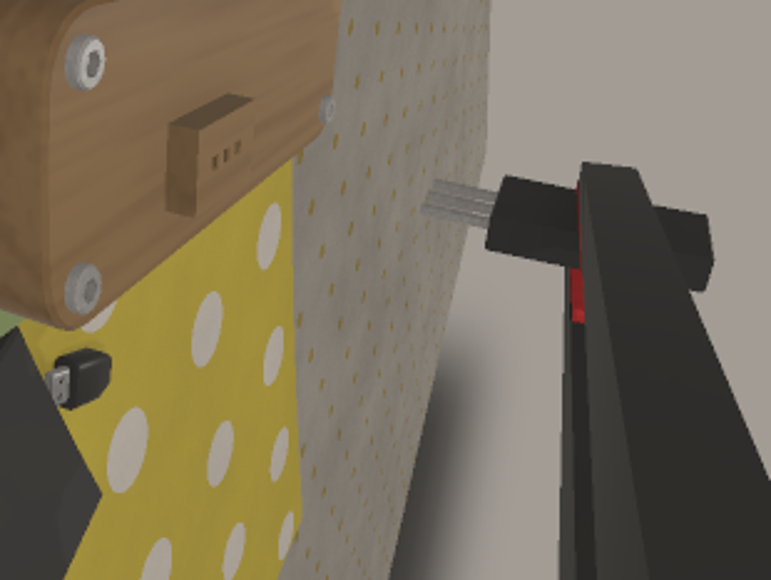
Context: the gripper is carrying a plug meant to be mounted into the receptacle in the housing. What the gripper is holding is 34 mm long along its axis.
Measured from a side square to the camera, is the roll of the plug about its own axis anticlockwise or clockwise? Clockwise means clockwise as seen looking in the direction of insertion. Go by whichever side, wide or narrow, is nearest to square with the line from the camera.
anticlockwise

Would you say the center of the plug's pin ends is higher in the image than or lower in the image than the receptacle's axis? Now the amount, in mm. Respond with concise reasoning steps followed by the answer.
Leading end at [427, 195], receptacle at [227, 155]
Gap along the axis ≈ 25.5 mm
Pushed straight in, it lands at [226, 157]
Its miss has a component of 1.8 px toward the bottom of the picture
Scale that way ≈ 8.1 px/mm
Offset = 1.8 / 8.1 = 0.2 mm
Answer: lower, 0.2 mm

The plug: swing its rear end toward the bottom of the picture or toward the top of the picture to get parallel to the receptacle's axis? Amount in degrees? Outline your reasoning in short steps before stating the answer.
Leading end at [427, 195]
30 mm back along its center line: [678, 247]
If it were straight, that would be at [681, 234]
The difference has a component of 13.9 px toward the bottom of the picture
At about 8.5 px/mm, that's 13.9 / 8.5 = 1.6 mm
Its rear end leans asin(1.6 / 30) = 3° that way, so its leading end points toward the top of the picture
Answer: up, 3°

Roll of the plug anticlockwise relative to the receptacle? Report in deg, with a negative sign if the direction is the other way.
7

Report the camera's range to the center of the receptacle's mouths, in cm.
11.9 cm
